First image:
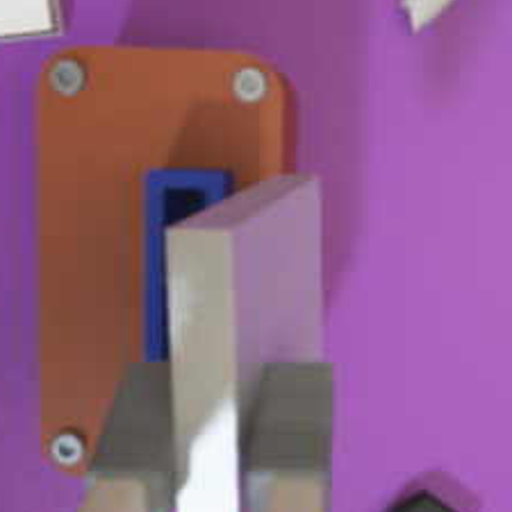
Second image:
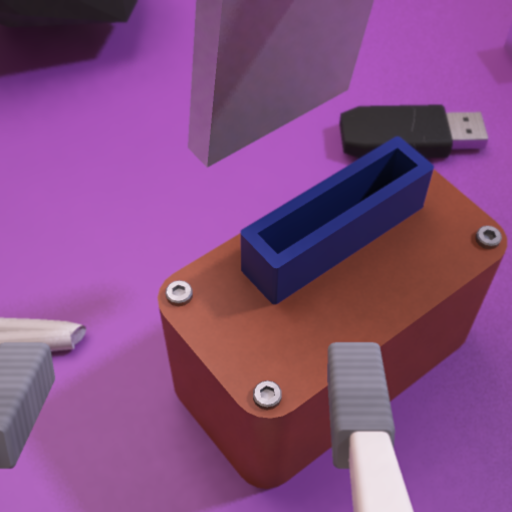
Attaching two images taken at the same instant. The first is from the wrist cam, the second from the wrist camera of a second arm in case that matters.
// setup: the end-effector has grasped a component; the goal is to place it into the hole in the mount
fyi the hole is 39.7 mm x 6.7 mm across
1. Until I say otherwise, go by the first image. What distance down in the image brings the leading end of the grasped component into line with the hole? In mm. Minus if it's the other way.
3
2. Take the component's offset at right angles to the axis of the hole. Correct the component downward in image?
Yes
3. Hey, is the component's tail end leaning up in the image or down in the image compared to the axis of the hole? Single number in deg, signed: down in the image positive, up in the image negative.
3.3
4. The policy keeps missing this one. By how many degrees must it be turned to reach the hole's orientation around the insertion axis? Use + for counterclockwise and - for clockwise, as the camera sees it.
-2.3°
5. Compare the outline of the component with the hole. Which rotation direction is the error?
Counterclockwise
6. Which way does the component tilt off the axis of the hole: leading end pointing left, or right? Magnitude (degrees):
Right, 5.8°
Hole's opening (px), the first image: (182, 312)
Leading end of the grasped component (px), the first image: (301, 305)
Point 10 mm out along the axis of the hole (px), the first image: (171, 323)
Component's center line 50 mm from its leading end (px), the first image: (221, 407)
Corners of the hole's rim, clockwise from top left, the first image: (163, 187), (206, 189), (201, 433), (160, 431)
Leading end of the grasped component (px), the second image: (271, 118)
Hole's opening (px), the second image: (340, 198)
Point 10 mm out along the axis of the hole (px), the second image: (345, 165)
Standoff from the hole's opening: 10 mm
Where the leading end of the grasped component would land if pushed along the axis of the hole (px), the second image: (270, 151)
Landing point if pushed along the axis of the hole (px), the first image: (305, 295)
